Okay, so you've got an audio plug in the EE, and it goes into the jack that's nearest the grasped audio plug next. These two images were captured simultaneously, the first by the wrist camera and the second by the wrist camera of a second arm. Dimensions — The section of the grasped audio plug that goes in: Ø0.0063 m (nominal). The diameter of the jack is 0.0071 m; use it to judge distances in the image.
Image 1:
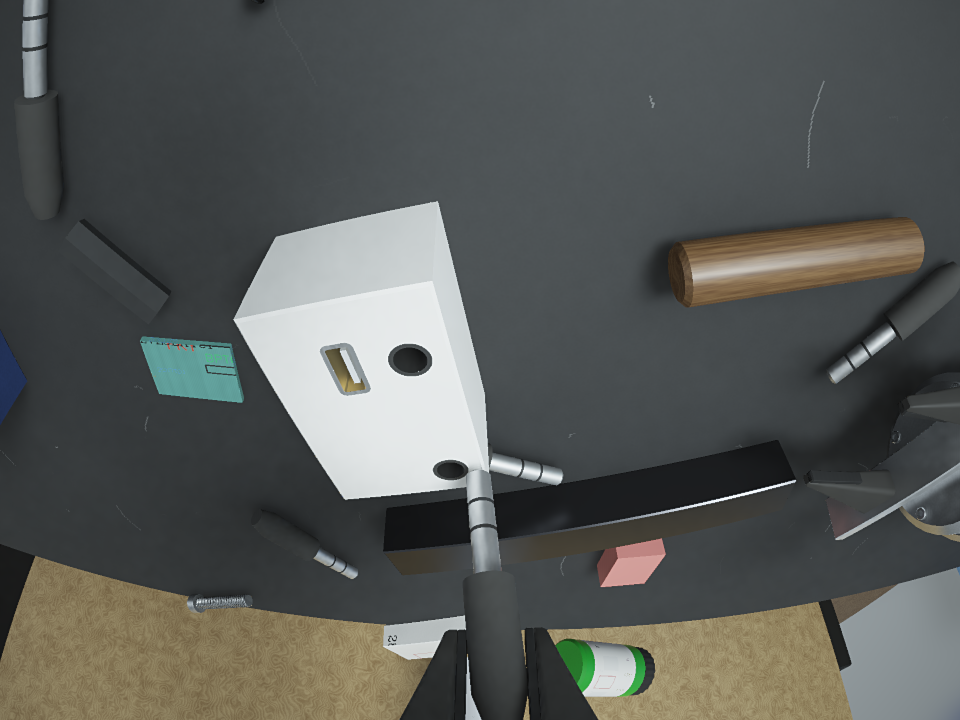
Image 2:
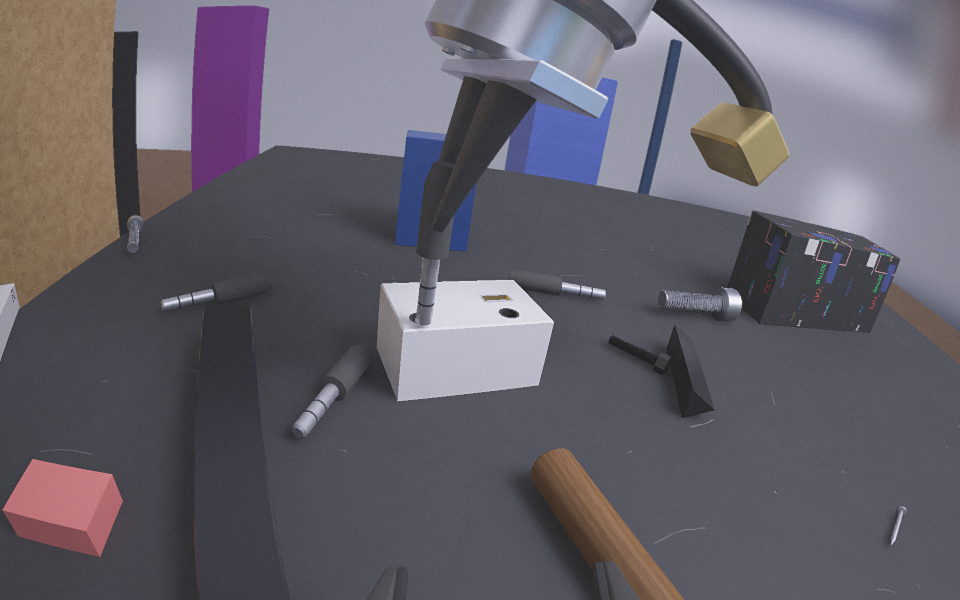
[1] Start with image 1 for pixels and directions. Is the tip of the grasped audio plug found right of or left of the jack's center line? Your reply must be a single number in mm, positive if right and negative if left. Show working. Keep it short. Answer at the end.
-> Tip at [477, 474], jack at [450, 470]
Gap along the axis ≈ 1.7 mm
Pushed straight in, it lands at [477, 468]
Its miss has a component of 27.1 px right
Scale that way ≈ 3.88 px/mm
Offset = 27.1 / 3.88 = 7.0 mm
Final answer: 7.0
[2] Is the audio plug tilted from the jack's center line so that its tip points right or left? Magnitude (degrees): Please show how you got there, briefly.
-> Tip at [477, 474]
50 mm back along its center line: [497, 665]
If it were straight, that would be at [485, 666]
The difference has a component of 11.3 px right
At about 4.85 px/mm, that's 11.3 / 4.85 = 2.3 mm
Its tail end leans asin(2.3 / 50) = 3° that way, so its tip points left
Final answer: left, 3°
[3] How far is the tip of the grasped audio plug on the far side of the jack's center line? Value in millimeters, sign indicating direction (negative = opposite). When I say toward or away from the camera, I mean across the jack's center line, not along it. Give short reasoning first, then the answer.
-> Image 1: tip at [477, 474], jack at [450, 470]
Image 2: tip at [423, 323], jack at [420, 318]
Let g be the gap along the axis, d the offset away from image 1's camera, and s the offset to the right in image 1
s ≈ 7.0 mm
In image 1 it looks 1.0 mm out along the axis: 0.82 g + 0.58 d - 0.02 s = 1.0
In image 2 it looks 1.4 mm across the axis (right is positive): -0.99 d + 0.14 s = 1.4
Solving: g = 1.7 mm, d = -0.4 mm
Final answer: -0.4
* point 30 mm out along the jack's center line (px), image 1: [451, 576]
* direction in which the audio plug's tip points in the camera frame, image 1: [-0.08, -0.68, 0.73]
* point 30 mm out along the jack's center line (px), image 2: [428, 248]
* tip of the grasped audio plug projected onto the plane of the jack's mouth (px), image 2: [423, 326]
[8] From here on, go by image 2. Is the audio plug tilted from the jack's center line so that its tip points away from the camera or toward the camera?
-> away
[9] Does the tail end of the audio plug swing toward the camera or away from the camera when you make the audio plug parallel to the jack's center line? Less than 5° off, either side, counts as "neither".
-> neither
